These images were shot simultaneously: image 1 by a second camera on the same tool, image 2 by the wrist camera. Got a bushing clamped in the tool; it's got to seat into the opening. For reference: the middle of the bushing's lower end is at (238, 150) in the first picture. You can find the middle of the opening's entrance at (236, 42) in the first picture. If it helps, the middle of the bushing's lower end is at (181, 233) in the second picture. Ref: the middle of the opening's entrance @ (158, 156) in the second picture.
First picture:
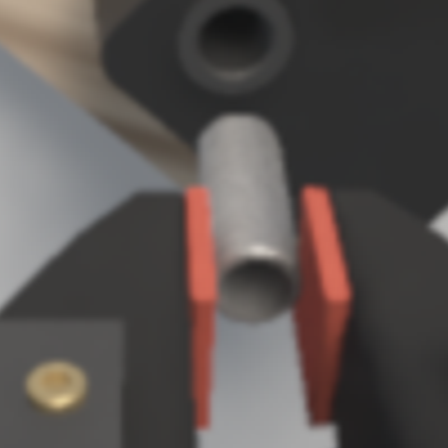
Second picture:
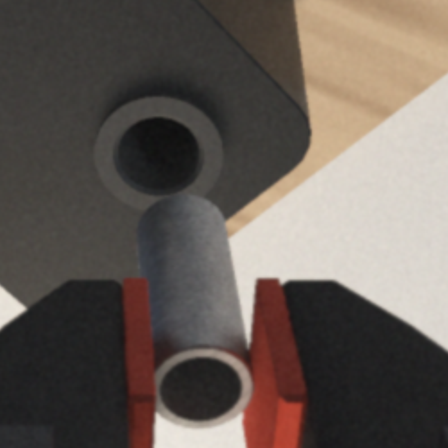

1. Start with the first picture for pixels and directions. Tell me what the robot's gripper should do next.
Swing the bushing's back end 5 degrees right, pivoting on its tip. Shift the bushing 0.0042 m right and 0.0019 m toward the camera. Then slide it straight in.
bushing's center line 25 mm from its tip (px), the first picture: (253, 272)
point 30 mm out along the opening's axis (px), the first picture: (275, 152)
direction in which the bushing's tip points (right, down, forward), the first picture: [0.00, -0.57, 0.83]
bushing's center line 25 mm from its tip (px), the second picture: (198, 371)
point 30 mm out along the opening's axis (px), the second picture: (147, 284)
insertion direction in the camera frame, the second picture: [0.09, -0.56, 0.82]
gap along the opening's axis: 0.0240 m
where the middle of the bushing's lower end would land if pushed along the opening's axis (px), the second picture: (186, 135)
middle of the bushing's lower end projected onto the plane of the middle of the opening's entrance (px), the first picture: (211, 62)
